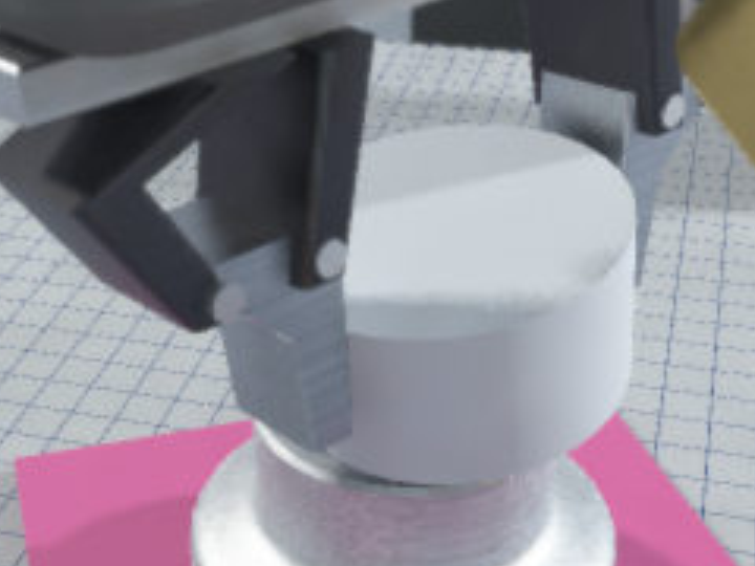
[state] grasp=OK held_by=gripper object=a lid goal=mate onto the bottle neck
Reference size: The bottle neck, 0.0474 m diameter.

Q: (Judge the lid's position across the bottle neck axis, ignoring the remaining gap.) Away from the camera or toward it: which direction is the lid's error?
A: Away from the camera.
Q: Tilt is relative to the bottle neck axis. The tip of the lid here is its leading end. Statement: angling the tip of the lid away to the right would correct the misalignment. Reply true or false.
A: false
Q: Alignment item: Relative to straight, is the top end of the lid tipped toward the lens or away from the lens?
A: The top end is tipped 7° toward the lens.
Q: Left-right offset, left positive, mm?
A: -7.3 mm
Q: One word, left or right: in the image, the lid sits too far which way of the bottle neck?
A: right
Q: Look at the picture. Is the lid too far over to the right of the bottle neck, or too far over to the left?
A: right
